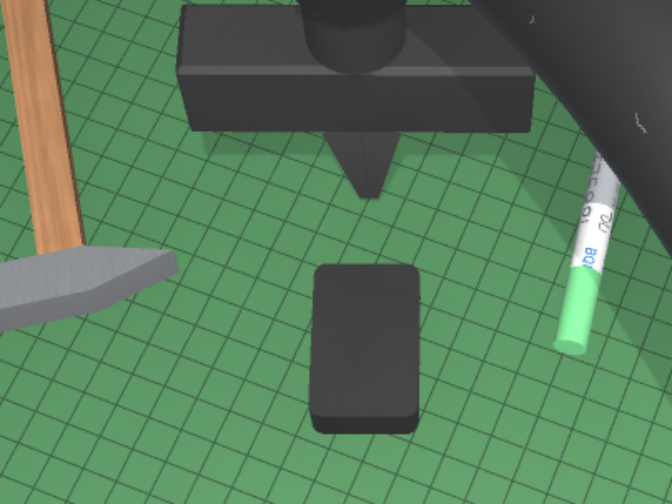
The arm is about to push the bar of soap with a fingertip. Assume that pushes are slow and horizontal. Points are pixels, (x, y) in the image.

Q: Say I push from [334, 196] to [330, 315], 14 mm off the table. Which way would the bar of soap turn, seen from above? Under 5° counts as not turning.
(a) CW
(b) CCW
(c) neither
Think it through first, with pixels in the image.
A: In the image, it goes mostly down.
The center of mass is at [366, 348].
The push's line passes left of the center of mass.
Pushing down, left of the center of mass, turns it counterclockwise.
Answer: b
